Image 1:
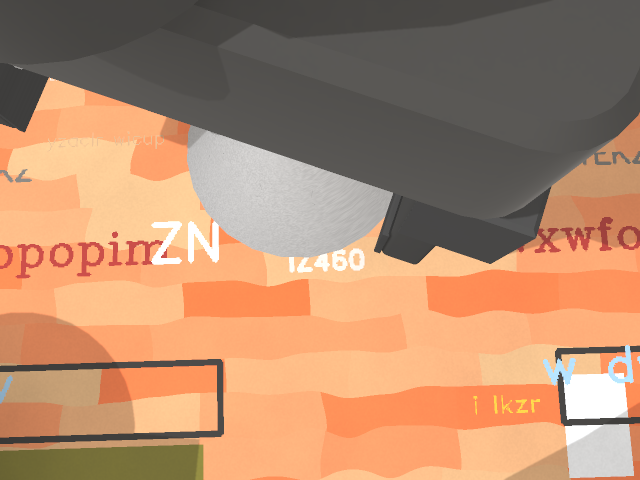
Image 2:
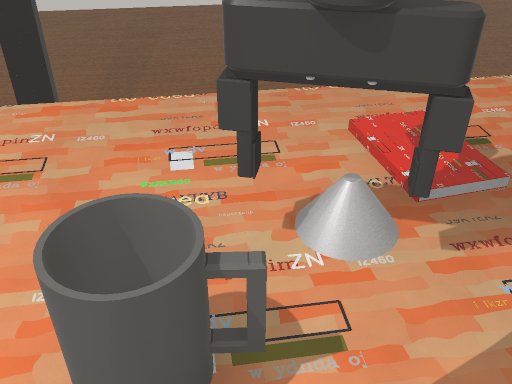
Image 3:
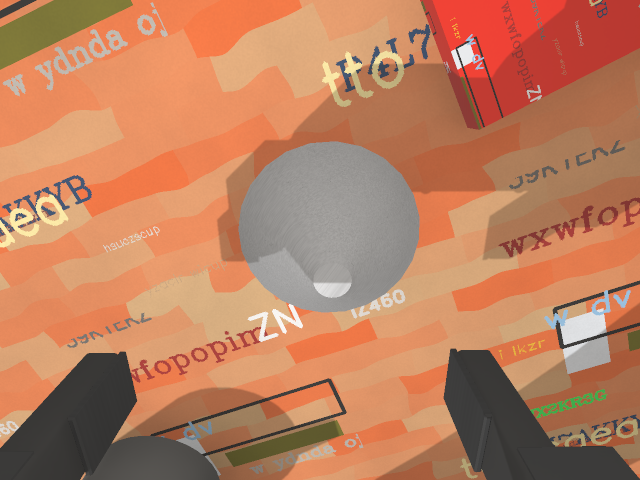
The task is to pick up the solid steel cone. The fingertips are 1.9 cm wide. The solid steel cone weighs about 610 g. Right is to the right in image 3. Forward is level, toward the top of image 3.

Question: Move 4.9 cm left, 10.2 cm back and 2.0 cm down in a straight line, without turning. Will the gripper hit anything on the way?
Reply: Yes.
